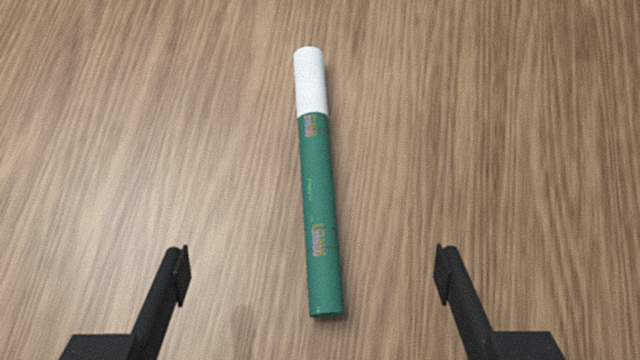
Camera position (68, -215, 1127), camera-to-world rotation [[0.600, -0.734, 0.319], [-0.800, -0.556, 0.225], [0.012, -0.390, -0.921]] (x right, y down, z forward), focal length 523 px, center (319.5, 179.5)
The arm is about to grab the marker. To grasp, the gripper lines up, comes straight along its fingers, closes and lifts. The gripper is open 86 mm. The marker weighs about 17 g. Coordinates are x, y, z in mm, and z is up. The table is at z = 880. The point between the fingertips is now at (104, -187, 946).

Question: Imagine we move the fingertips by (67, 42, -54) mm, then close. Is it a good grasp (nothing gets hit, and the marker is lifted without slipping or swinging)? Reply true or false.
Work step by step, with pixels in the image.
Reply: Open fingertips: (241, 134) and (411, 134)
Their height above the table: 13 mm
Way in: clear.
The fingers overlap it by 14 mm from their tips.
Width at the pads: 15 mm
Once gripped, the pads press on it head-on.
Weight: about 17 g
Center of mass: (316, 171)
The pads can hold that.
Answer: true

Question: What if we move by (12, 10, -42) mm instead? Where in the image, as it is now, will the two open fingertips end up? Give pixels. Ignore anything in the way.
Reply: (212, 248) and (409, 248)

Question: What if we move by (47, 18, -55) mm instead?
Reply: (252, 191) and (429, 190)
